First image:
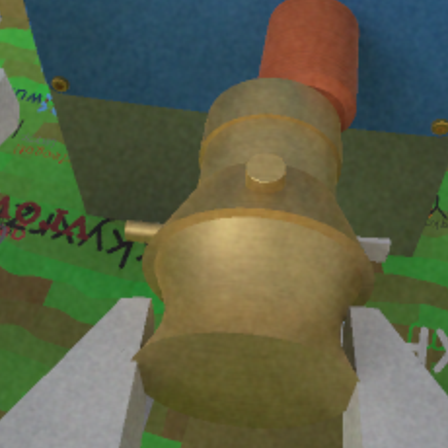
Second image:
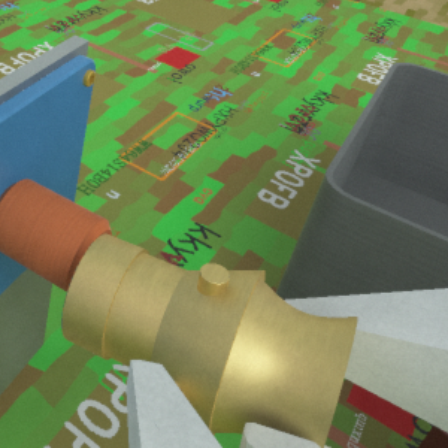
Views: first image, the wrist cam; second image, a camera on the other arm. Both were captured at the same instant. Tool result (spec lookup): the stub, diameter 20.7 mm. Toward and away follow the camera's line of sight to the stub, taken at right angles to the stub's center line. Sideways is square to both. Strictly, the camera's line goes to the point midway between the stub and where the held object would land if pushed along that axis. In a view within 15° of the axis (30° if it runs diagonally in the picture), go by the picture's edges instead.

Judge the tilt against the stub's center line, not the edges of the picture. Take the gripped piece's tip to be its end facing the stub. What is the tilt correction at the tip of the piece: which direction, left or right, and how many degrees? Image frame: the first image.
Right, 3°
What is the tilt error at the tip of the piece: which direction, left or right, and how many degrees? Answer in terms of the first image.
Left, 3°
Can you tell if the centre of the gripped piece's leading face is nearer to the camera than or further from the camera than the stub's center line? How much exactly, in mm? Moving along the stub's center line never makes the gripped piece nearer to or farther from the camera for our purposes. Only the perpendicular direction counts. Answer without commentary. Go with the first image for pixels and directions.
3.4 mm further
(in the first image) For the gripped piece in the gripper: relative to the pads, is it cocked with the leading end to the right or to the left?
right
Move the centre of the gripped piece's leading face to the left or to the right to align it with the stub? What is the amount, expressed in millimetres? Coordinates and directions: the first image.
5.6 mm right
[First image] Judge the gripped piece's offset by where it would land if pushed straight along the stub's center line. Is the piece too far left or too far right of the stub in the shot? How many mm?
Left, 5.6 mm
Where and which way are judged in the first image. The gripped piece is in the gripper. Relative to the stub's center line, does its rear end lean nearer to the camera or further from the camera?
nearer
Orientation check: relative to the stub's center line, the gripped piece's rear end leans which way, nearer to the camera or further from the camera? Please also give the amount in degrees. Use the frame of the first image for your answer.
6° nearer
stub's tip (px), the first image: (303, 115)
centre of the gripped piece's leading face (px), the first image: (273, 129)
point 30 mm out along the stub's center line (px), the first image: (287, 244)
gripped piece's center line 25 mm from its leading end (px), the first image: (263, 227)
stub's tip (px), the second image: (95, 260)
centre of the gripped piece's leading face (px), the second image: (88, 286)
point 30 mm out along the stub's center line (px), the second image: (208, 323)
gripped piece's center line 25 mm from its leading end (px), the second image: (186, 330)
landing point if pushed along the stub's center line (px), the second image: (81, 282)
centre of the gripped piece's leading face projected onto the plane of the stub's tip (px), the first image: (274, 122)
